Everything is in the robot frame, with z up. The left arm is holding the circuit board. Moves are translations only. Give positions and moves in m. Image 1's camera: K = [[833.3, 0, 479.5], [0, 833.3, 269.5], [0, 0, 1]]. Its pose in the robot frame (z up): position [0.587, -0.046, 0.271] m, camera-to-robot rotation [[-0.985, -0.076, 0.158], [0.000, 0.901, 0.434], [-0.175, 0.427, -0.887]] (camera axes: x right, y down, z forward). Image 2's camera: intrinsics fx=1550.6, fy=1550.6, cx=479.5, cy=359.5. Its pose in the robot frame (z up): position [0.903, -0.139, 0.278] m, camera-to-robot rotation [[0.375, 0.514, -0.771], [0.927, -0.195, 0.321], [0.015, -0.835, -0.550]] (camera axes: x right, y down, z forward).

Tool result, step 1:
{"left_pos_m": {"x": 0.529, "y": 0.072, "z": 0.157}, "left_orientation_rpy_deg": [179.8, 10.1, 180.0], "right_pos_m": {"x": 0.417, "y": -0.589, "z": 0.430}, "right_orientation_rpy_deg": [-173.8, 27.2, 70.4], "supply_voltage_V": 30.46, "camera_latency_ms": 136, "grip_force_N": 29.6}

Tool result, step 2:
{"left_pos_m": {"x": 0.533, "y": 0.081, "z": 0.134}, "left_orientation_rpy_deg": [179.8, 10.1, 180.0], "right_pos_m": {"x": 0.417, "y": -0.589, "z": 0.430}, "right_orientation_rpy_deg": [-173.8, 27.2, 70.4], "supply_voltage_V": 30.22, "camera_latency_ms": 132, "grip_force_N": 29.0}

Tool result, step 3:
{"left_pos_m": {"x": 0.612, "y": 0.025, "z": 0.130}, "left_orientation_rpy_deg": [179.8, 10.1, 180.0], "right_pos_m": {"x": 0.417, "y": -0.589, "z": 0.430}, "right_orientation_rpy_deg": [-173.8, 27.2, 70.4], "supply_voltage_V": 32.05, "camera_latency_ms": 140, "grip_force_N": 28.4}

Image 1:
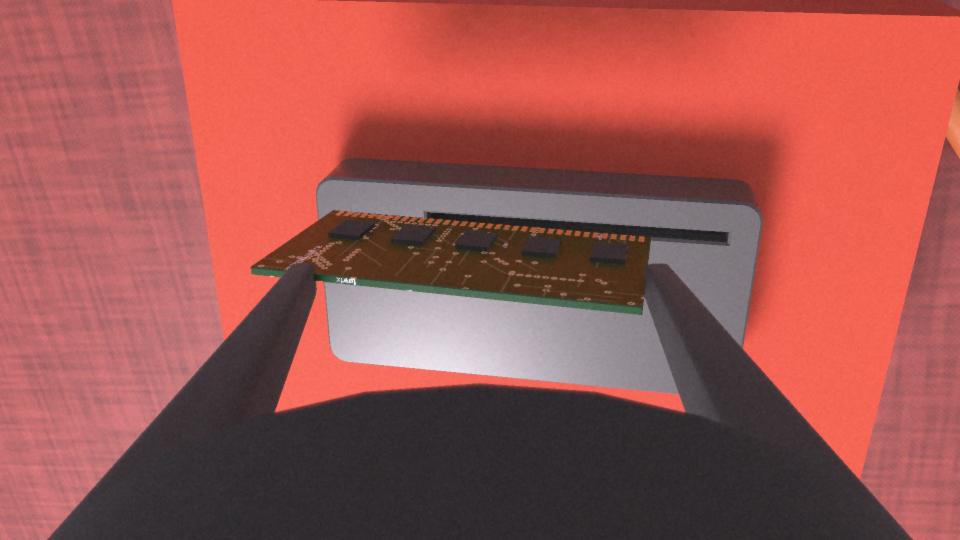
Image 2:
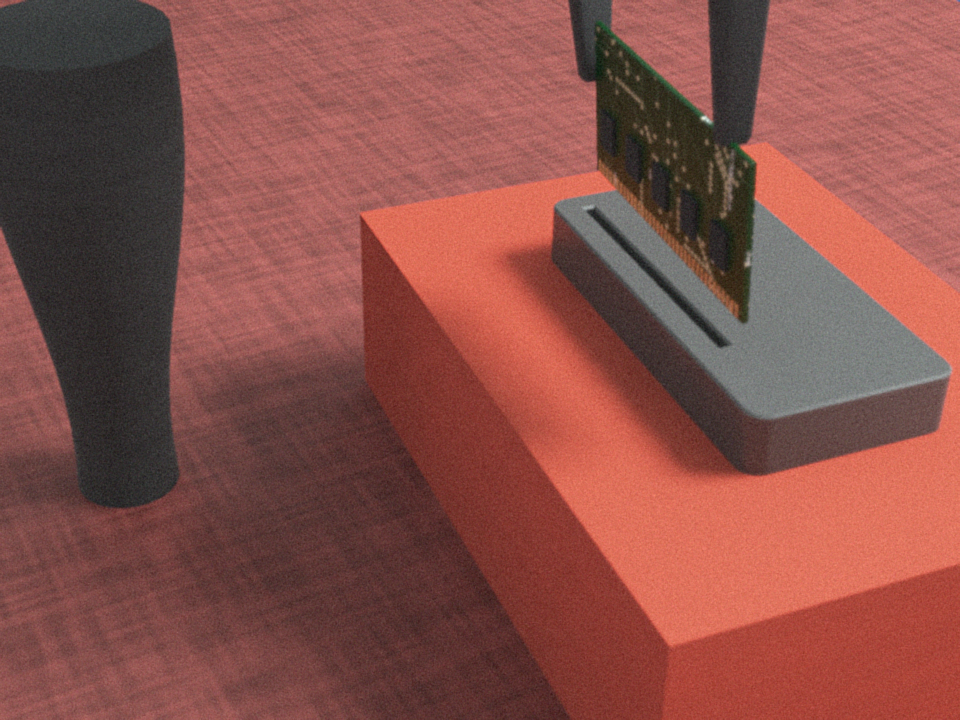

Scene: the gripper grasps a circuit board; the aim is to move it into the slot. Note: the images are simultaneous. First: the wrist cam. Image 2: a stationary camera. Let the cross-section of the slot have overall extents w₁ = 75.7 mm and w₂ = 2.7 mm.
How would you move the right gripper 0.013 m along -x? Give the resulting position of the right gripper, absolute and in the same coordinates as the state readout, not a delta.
{"x": 0.404, "y": -0.589, "z": 0.430}
